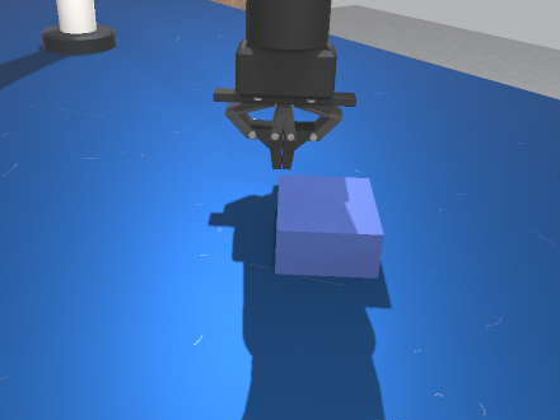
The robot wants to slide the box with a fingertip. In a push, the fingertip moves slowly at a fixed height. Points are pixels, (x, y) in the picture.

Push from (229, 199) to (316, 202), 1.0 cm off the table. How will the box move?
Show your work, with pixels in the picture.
In the picture, it goes mostly right.
The center of mass is at (325, 222). Projected to the push's height, it's at (324, 227).
The push's line passes above the center of mass.
Pushing right, above the center of mass, turns it clockwise.
Answer: It slides, and turns clockwise by about 35° (seen from above).
